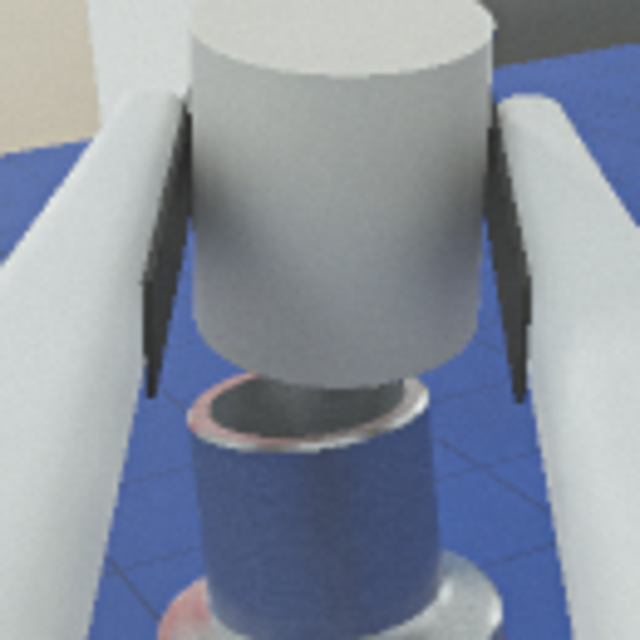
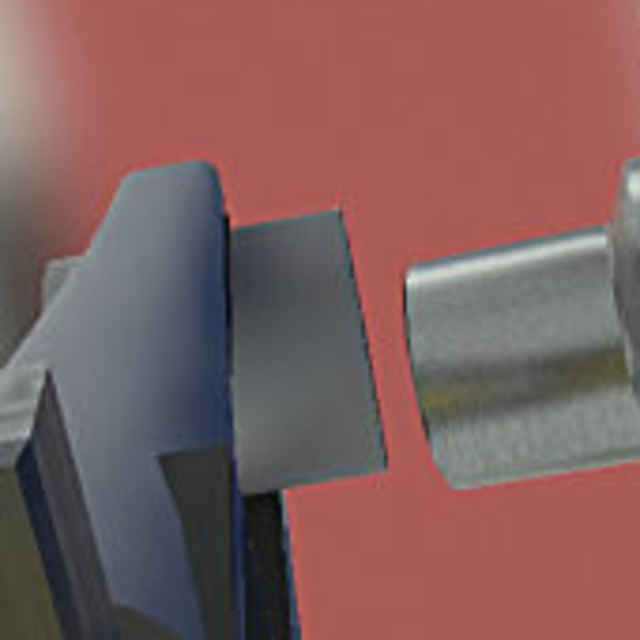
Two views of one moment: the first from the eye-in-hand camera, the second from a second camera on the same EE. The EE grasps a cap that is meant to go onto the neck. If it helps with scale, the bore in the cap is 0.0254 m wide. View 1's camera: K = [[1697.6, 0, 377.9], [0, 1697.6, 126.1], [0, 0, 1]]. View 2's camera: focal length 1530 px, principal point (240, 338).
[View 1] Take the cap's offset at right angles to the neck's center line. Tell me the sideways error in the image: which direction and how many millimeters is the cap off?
Right, 4 mm

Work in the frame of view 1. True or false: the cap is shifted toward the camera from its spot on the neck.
False

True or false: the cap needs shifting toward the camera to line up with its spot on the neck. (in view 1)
True

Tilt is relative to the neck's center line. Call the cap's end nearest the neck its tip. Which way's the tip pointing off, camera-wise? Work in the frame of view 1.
Away from the camera.

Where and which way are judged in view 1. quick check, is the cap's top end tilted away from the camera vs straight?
no

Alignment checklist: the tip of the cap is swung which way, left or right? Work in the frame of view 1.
left

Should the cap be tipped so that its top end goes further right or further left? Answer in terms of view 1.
left

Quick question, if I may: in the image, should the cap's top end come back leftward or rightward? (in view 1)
It should come back 5° leftward.
